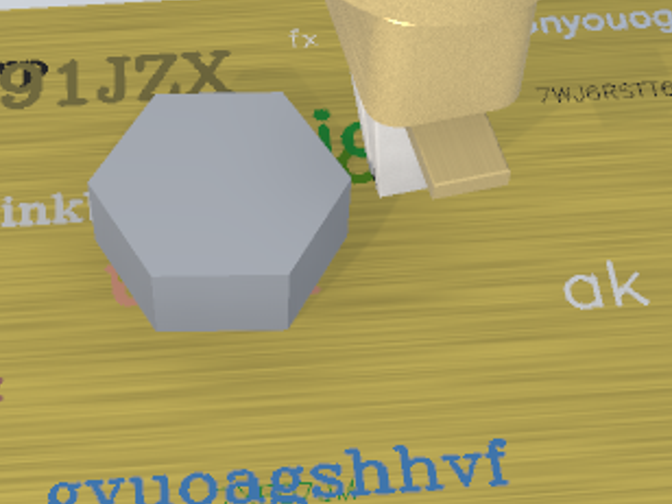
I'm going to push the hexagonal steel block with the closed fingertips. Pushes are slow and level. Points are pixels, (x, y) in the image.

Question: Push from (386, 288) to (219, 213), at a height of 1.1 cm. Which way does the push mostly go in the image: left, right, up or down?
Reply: left

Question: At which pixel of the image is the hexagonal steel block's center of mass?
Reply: (220, 209)

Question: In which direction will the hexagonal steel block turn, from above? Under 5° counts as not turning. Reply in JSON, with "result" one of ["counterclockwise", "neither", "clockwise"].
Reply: {"result": "neither"}
